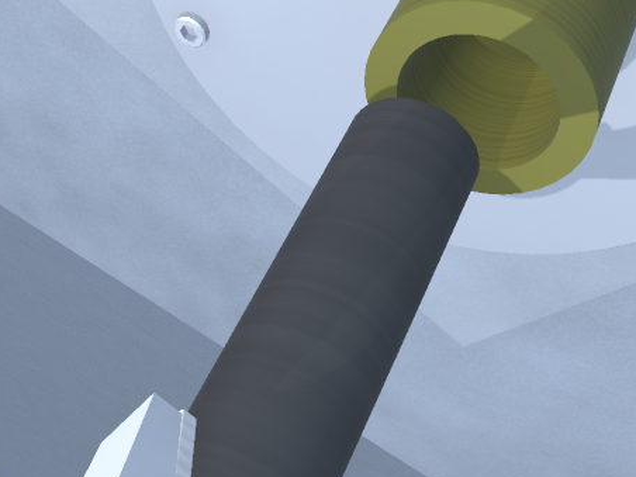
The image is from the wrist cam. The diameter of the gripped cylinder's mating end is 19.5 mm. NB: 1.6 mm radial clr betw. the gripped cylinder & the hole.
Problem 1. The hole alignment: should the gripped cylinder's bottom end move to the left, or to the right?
Right
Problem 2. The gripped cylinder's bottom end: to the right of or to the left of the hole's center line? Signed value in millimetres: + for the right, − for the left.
-5.0
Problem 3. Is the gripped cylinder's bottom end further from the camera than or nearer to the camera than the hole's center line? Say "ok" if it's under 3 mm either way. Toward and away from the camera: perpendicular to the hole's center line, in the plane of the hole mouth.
Further
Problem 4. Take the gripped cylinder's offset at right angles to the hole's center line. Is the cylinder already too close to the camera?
No
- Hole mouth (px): [475, 106]
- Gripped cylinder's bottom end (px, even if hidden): [417, 143]
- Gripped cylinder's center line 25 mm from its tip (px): [353, 270]
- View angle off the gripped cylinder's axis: 46 deg
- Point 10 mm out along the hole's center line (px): [452, 155]
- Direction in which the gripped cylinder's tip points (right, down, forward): [0.41, -0.77, 0.49]
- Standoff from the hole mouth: 1.9 mm
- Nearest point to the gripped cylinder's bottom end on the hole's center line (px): [471, 115]
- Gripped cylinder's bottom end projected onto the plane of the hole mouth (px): [421, 134]
